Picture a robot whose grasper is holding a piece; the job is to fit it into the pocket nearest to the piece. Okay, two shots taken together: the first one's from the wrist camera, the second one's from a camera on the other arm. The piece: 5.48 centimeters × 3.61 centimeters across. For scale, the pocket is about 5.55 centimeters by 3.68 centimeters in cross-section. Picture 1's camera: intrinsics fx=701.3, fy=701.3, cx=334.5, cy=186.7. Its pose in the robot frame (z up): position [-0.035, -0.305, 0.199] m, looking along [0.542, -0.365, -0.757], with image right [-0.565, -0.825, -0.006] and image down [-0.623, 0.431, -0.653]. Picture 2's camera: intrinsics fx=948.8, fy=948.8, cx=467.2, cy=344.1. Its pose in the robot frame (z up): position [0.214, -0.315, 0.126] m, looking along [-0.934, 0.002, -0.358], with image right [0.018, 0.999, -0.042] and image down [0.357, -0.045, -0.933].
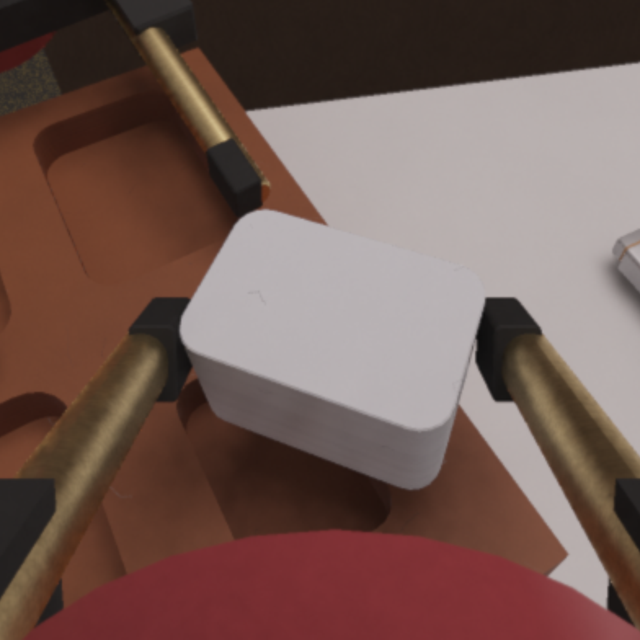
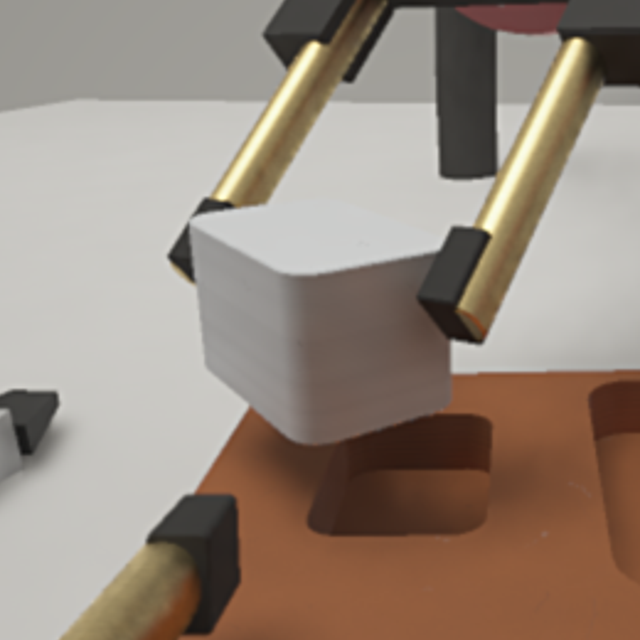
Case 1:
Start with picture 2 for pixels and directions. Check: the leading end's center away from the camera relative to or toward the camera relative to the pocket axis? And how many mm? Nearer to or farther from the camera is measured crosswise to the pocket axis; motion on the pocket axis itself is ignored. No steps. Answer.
3.6 mm away

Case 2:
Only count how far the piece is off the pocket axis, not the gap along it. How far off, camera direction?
3.6 mm too far from the camera.

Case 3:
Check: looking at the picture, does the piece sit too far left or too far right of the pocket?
Too far left

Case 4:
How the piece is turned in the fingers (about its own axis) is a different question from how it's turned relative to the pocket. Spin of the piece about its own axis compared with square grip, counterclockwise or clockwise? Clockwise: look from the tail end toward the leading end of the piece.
clockwise

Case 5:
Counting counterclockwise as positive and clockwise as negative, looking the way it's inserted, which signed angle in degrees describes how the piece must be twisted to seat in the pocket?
-39°

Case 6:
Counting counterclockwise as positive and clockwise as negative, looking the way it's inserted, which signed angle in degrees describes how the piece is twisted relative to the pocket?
39°

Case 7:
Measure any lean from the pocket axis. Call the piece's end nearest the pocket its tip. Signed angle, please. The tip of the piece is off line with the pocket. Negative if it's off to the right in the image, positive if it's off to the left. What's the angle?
2°

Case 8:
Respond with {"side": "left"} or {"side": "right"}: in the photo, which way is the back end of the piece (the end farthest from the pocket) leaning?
{"side": "right"}

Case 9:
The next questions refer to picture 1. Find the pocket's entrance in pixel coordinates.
[279, 448]

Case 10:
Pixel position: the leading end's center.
[339, 379]

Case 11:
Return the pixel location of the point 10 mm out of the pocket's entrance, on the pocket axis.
[276, 433]

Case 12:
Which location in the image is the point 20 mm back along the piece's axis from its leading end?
[336, 339]

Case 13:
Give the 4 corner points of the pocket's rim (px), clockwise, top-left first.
[167, 392], [292, 329], [403, 511], [262, 602]

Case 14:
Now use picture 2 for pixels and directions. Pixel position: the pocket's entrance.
[407, 467]

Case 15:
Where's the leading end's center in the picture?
[323, 382]

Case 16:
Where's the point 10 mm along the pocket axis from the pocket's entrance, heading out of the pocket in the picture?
[404, 427]

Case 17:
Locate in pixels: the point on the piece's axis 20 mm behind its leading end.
[317, 293]

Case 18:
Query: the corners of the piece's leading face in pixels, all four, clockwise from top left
[196, 362], [337, 329], [464, 404], [304, 452]

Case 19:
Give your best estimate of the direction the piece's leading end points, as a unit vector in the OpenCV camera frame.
[0.00, 0.93, 0.36]

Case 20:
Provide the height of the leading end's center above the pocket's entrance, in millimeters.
20.9

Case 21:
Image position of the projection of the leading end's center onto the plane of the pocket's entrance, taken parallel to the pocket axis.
[332, 467]

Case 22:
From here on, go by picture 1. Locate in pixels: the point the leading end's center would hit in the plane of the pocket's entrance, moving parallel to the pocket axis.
[339, 416]

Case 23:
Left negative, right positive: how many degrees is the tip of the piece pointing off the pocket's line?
2°
